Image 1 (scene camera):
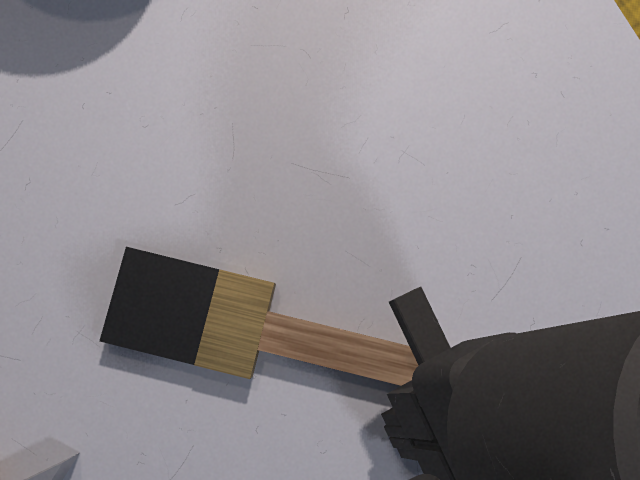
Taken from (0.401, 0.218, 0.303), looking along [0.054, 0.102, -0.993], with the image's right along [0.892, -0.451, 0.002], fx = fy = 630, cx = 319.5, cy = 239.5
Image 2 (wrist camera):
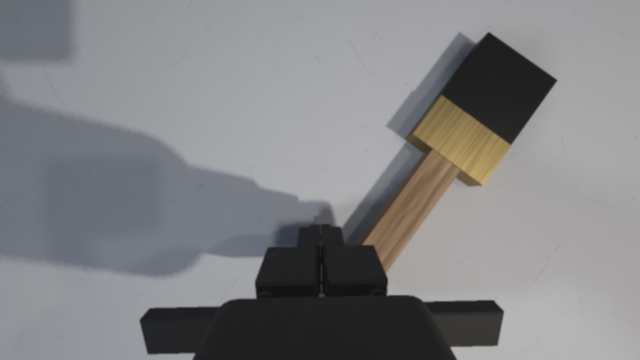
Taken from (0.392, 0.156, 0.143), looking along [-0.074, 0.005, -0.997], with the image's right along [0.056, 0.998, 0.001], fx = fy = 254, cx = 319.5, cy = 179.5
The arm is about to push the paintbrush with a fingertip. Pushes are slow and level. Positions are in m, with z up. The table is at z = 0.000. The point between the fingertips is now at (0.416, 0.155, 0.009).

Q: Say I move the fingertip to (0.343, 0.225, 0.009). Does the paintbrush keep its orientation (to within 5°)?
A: No

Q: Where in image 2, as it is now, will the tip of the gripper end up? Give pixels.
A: (441, 101)
